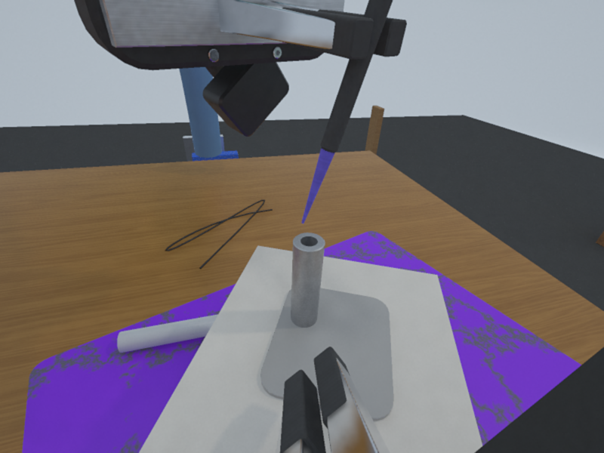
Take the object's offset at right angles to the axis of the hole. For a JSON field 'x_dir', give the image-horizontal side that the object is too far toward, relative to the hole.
left
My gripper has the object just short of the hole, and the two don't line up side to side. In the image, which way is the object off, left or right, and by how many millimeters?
Left, 3.1 mm
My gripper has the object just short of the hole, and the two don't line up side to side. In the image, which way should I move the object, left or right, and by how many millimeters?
Right, 3.1 mm
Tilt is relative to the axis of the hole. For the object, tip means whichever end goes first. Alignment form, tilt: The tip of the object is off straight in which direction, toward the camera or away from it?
The tip is off straight by 6° toward the camera.
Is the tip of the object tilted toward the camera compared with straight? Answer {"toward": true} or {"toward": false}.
{"toward": true}
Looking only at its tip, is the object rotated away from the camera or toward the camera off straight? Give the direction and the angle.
Toward the camera, 6°
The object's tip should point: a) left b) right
b
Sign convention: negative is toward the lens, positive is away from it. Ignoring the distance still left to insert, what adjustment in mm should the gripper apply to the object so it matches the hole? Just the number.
2.7
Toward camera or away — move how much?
2.7 mm away from the camera.
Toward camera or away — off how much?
2.7 mm toward the camera.
